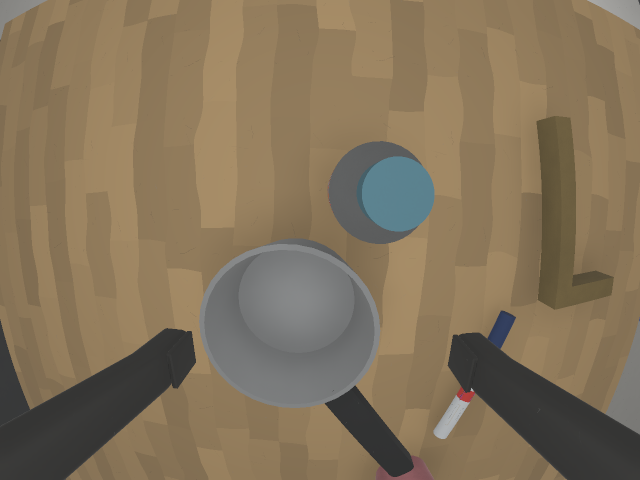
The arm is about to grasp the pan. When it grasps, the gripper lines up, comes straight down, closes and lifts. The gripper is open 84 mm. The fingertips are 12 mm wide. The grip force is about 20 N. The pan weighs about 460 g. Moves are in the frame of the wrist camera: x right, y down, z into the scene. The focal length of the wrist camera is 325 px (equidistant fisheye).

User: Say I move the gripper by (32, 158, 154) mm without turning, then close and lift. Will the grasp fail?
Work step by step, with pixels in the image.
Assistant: Open fingertips: (309, 452) and (400, 450)
Their height above the table: 30 mm
Way in: a finger hits the pan at (409, 471).
Answer: Yes.

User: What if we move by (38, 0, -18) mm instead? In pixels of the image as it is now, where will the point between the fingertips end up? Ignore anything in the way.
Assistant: (458, 368)

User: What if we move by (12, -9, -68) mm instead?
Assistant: (426, 470)

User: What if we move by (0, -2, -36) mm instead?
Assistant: (323, 402)

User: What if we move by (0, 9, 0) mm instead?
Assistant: (322, 379)

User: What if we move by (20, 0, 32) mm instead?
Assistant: (370, 327)

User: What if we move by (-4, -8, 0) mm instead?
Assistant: (309, 329)

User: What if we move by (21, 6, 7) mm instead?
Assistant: (384, 360)

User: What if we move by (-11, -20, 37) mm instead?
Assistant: (294, 276)
